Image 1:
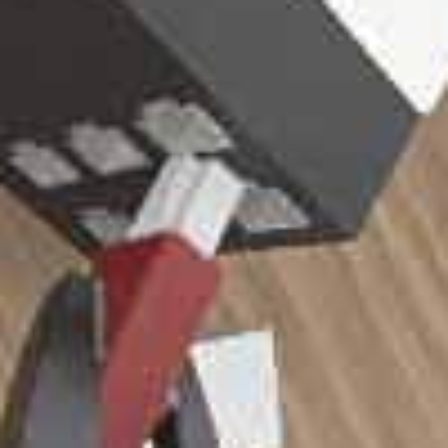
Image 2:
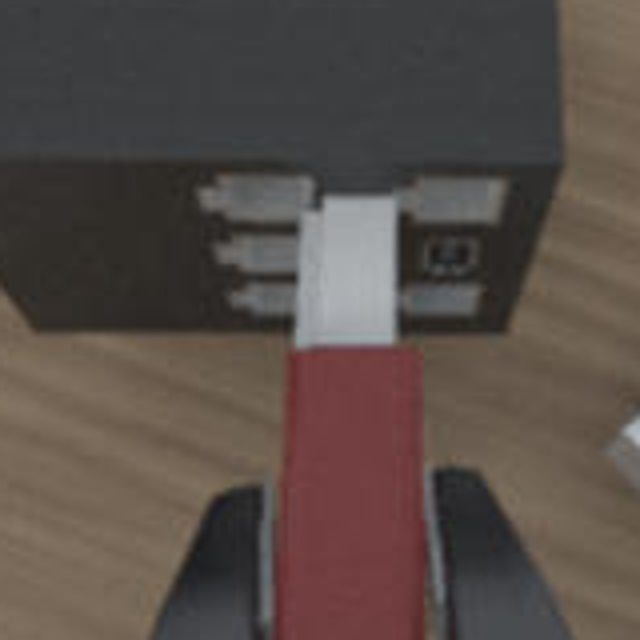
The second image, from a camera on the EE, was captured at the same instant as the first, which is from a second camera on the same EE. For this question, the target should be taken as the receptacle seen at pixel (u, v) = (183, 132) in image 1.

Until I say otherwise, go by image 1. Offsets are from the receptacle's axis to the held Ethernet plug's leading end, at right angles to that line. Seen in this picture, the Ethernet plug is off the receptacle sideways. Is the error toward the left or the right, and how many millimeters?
Toward the right, 5.7 mm

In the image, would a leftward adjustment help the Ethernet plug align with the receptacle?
Yes

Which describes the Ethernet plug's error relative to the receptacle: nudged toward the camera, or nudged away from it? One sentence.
It's nudged away from the camera.

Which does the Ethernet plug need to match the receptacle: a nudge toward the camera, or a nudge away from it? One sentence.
It needs a nudge toward the camera.

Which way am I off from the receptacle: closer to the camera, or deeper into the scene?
Deeper into the scene.

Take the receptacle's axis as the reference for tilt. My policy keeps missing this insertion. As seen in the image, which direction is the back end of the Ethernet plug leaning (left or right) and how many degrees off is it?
Right, 3 degrees

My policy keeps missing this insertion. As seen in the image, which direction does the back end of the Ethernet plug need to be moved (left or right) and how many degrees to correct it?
Left, 3 degrees

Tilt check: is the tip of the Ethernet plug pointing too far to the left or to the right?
left

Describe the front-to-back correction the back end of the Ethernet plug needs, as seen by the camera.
Leaning away from the camera

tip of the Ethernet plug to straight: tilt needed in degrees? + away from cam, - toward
-5°

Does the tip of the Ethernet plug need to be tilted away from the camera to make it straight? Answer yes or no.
no
